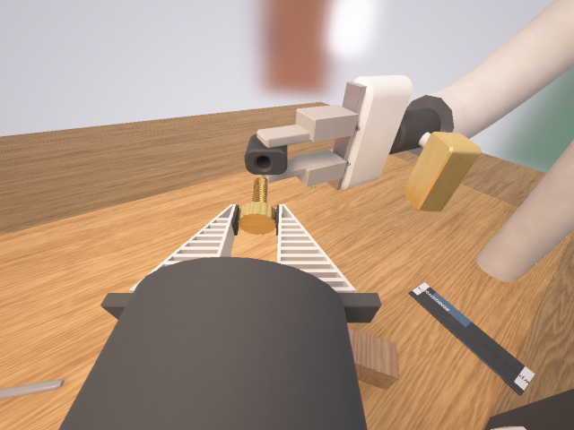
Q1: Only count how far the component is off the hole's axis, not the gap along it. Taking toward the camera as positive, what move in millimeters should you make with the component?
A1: 2 mm

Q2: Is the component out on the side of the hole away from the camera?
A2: Yes

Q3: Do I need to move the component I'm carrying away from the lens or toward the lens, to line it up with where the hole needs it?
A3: I need to move it toward the lens.

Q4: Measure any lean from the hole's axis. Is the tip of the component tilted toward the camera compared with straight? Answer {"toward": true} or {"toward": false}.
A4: {"toward": true}

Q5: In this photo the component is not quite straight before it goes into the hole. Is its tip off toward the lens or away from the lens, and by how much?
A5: Toward the lens, 10.7°

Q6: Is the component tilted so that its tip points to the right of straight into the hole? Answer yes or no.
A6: no
